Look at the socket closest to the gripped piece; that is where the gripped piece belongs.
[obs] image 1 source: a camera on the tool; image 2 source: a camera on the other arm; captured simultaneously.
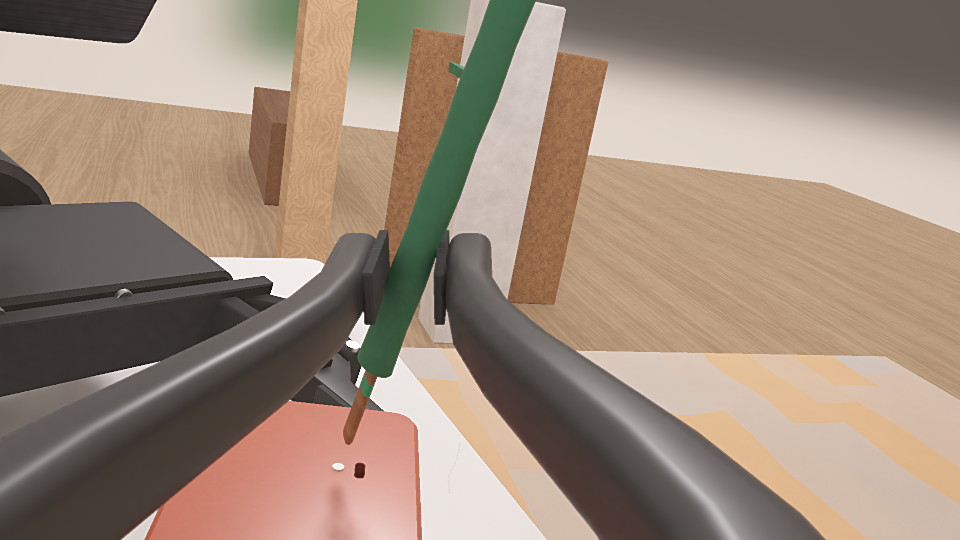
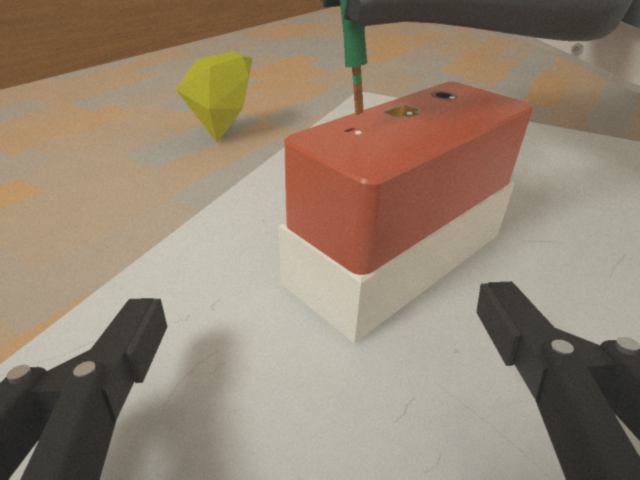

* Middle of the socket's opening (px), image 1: (359, 470)
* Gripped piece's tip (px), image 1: (346, 438)
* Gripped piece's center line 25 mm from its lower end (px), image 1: (396, 308)
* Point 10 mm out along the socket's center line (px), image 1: (367, 419)
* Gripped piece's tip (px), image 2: (359, 113)
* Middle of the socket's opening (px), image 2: (350, 129)
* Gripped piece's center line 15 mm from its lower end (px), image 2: (356, 63)
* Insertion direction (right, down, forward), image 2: [-0.03, 0.80, 0.60]
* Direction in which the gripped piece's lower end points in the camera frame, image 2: [0.11, 0.87, 0.48]
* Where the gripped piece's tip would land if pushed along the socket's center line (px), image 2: (358, 132)
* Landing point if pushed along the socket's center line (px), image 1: (342, 471)

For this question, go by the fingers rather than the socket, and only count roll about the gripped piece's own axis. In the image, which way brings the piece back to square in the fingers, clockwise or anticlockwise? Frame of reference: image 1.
clockwise

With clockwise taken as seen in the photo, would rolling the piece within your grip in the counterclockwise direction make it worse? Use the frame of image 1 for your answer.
Yes

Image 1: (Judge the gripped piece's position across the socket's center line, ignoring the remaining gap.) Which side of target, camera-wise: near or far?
Near.

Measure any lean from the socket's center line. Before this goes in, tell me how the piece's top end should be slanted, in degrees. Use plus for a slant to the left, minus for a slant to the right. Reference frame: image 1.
+11°

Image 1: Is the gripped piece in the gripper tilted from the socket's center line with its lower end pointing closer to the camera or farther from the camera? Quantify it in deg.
1° closer

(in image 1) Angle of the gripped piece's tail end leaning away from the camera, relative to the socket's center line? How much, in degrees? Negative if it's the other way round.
1

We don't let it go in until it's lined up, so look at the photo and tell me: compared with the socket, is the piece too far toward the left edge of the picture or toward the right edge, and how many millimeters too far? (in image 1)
Toward the left edge, 3.0 mm

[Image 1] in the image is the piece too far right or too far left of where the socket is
too far left
